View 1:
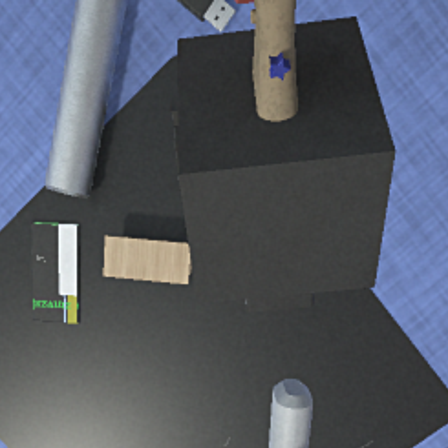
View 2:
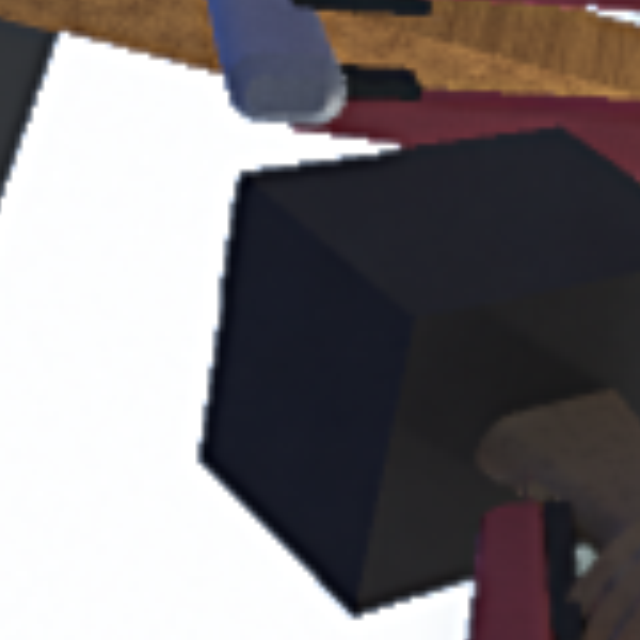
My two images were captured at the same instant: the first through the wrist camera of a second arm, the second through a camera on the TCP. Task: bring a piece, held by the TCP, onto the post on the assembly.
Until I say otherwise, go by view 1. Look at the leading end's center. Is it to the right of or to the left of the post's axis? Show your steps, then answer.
Leading end at (276, 277), post at (293, 386)
Gap along the axis ≈ 21.1 mm
Pushed straight on, it lands at (268, 386)
Its miss has a component of 24.5 px to the left
Scale that way ≈ 5.29 px/mm
Offset = 24.5 / 5.29 = 4.6 mm
So: left

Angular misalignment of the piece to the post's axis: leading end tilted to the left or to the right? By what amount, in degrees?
3 degrees right

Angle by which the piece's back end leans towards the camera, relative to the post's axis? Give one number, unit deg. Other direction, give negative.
+29

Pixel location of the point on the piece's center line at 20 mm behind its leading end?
(275, 179)

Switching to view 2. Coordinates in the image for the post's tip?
(287, 95)

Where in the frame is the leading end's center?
(303, 223)

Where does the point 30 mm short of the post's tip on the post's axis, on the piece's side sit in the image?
(321, 209)

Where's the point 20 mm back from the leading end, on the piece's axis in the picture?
(441, 339)

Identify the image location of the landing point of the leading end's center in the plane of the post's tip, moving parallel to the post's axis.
(281, 142)

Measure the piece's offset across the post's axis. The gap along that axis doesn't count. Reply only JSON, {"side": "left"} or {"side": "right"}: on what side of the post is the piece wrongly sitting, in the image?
{"side": "left"}

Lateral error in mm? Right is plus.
-1.8 mm
